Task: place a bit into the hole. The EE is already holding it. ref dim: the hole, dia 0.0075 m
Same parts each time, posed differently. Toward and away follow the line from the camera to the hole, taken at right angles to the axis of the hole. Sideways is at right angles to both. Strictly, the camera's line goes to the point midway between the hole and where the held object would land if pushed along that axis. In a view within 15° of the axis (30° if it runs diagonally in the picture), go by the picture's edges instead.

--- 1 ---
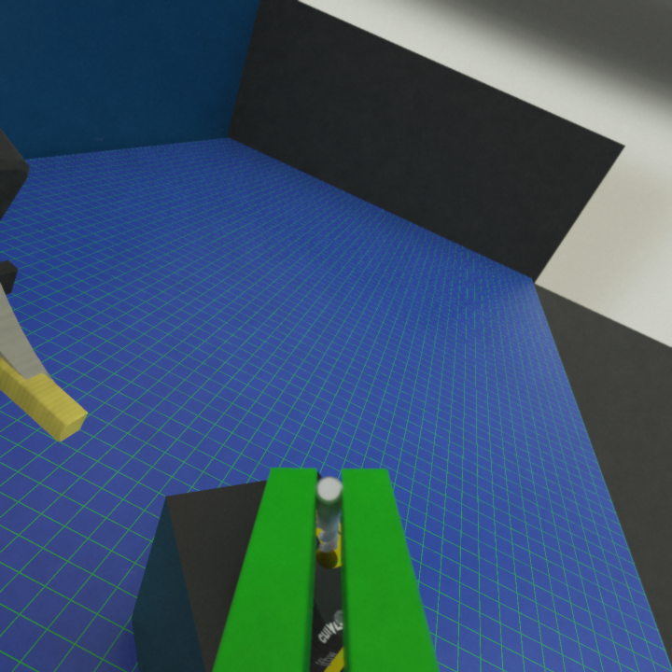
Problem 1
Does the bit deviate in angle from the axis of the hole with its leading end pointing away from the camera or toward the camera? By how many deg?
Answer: Away, 30.0°
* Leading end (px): (328,546)
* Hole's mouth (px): (326,557)

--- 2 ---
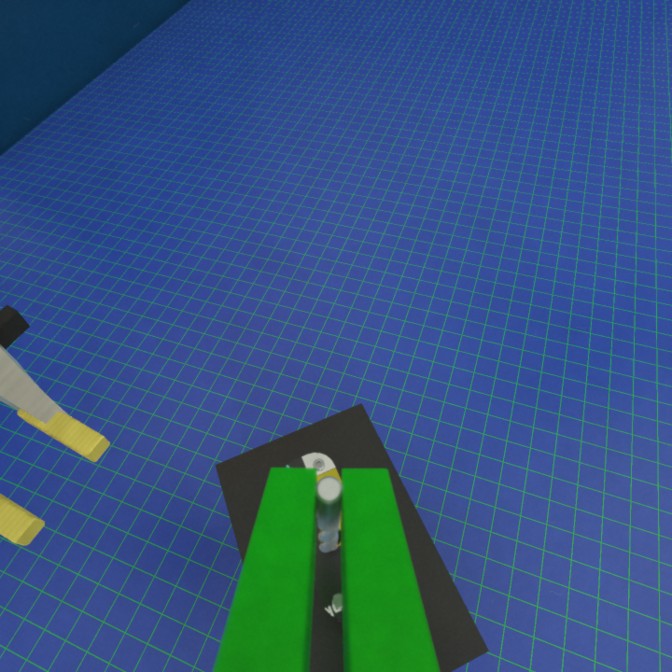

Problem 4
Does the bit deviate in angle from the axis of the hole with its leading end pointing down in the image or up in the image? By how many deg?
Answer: Down, 0.2°
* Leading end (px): (328,546)
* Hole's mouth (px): (329,536)

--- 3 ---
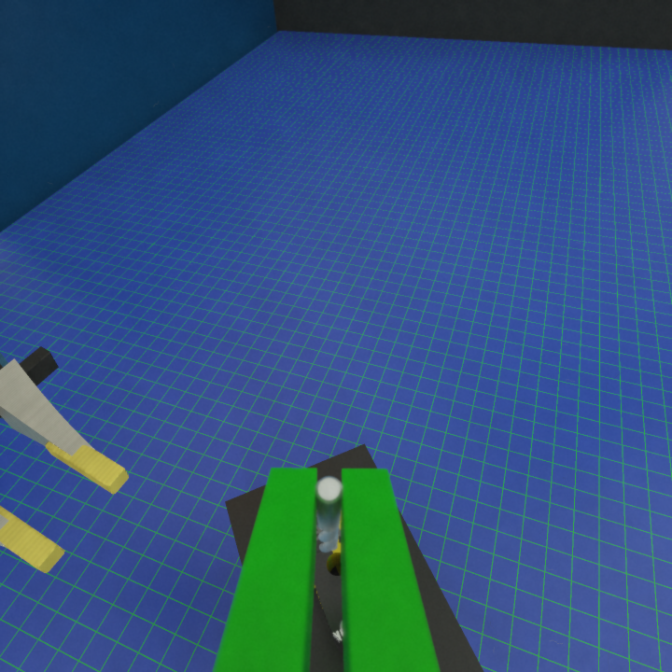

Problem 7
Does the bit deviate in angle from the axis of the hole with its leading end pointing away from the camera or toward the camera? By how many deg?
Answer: Away, 7.8°
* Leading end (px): (328,546)
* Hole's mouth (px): (337,564)

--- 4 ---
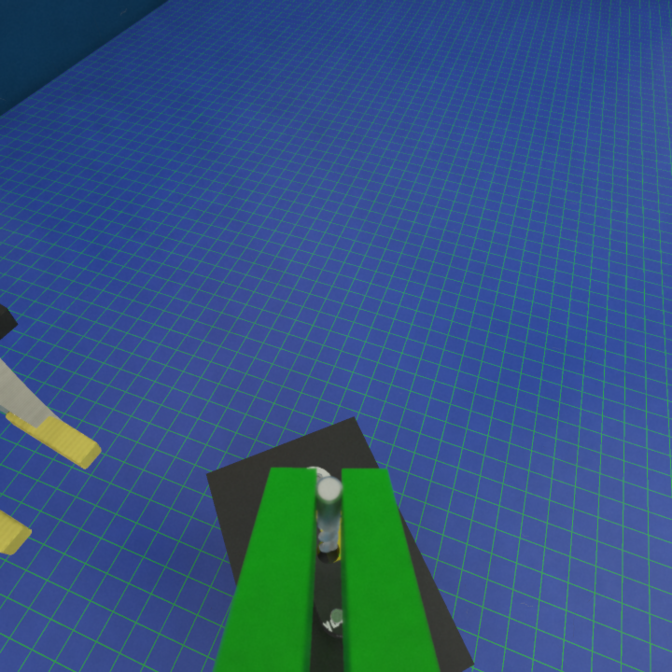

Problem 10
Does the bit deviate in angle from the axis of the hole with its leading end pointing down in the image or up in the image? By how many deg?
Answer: 0.0°
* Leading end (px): (328,546)
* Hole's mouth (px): (328,551)

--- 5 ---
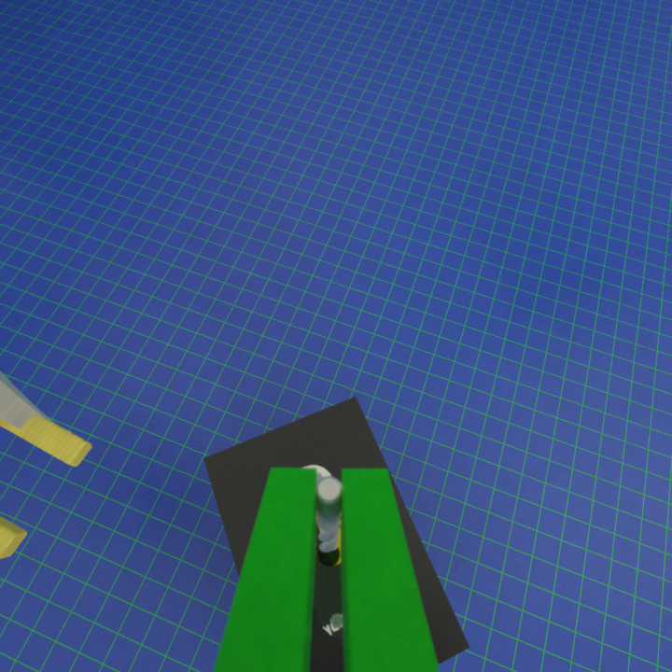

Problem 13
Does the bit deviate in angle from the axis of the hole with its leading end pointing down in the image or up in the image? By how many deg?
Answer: Down, 10.4°
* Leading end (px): (328,546)
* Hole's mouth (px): (328,554)

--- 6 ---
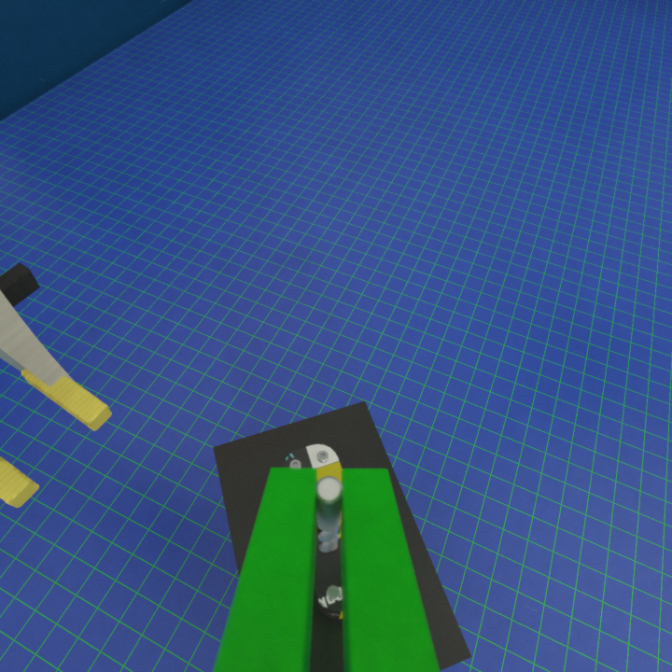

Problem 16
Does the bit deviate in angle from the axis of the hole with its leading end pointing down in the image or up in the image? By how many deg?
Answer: 0.0°
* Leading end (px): (328,546)
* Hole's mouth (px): (328,528)

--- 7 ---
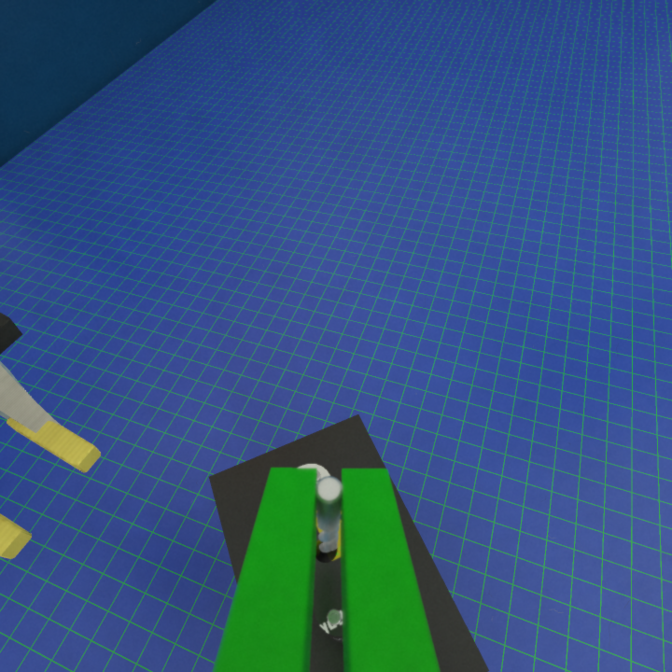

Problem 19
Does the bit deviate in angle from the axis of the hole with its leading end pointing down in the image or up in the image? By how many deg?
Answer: Up, 1.6°
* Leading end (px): (328,546)
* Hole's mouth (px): (325,549)

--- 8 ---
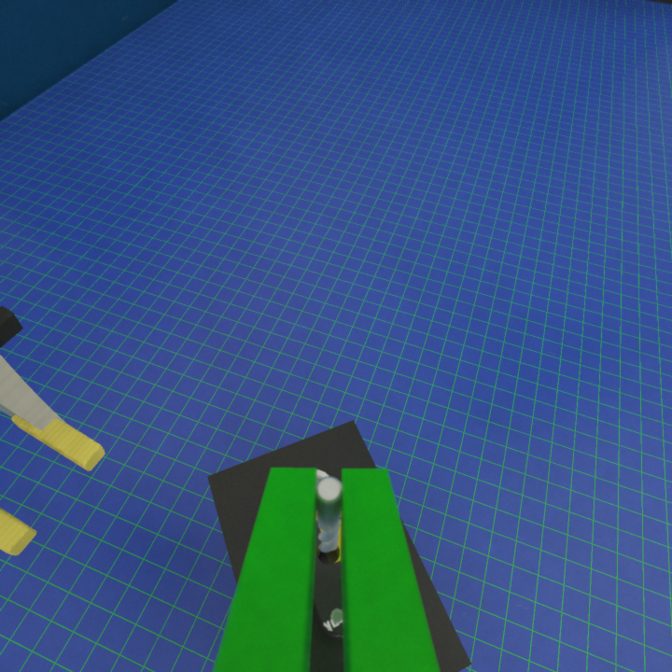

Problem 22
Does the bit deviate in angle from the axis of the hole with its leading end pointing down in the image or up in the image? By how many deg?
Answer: Up, 0.4°
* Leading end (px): (328,546)
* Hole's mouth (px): (328,552)
